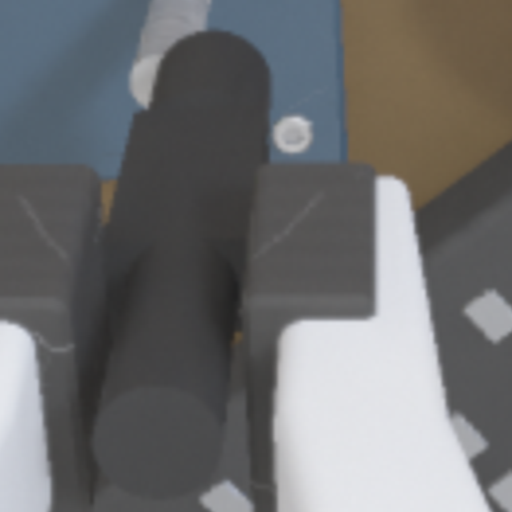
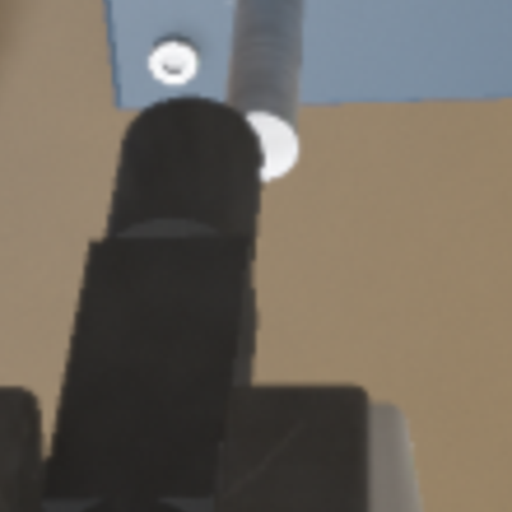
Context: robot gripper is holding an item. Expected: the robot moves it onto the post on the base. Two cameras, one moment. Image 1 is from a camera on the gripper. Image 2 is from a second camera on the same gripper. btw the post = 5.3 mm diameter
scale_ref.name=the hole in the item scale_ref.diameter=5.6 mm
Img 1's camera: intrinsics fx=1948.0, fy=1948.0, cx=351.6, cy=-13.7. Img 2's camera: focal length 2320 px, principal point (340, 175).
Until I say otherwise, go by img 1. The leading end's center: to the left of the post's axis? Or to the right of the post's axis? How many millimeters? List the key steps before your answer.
Leading end at (213, 83), post at (161, 83)
Gap along the axis ≈ 0.4 mm
Pushed straight on, it lands at (214, 81)
Its miss has a component of 51.3 px to the right
Scale that way ≈ 11.81 px/mm
Offset = 51.3 / 11.81 = 4.3 mm
Final answer: right, 4.3 mm
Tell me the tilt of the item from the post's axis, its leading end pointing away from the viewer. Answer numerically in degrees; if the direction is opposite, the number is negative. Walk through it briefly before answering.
Leading end at (213, 83)
50 mm back along its center line: (166, 388)
If it were straight, that would be at (149, 430)
The difference has a component of 43.6 px toward the viewer
At about 13.89 px/mm, that's 43.6 / 13.89 = 3.1 mm
Its rear end leans asin(3.1 / 50) = 4° that way, so its leading end points away from the viewer
Final answer: 4
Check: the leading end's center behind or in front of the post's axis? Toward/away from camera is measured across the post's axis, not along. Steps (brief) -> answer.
Img 1: leading end at (213, 83), post at (161, 83)
Img 2: leading end at (193, 152), post at (258, 146)
Let g be the gap along the axis, d the offset away from img 1's camera, and s the offset to the right in img 1
s ≈ 4.3 mm
In img 1 it looks -1.0 mm out along the axis: 0.43 g + 0.9 d - 0.03 s = -1.0
In img 2 it looks 0.7 mm out along the axis: 0.54 g - 0.83 d - 0.11 s = 0.7
Solving: g = 0.4 mm, d = -1.2 mm
Final answer: in front
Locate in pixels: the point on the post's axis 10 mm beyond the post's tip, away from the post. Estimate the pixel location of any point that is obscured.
(148, 136)
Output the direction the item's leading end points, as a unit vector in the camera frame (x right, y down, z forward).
[-0.01, -0.32, 0.95]
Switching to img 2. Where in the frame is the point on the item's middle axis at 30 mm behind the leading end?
(149, 455)
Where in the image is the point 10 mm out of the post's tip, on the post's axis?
(252, 229)
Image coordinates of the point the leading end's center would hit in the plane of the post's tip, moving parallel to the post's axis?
(193, 149)
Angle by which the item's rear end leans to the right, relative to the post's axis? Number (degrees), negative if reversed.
-1
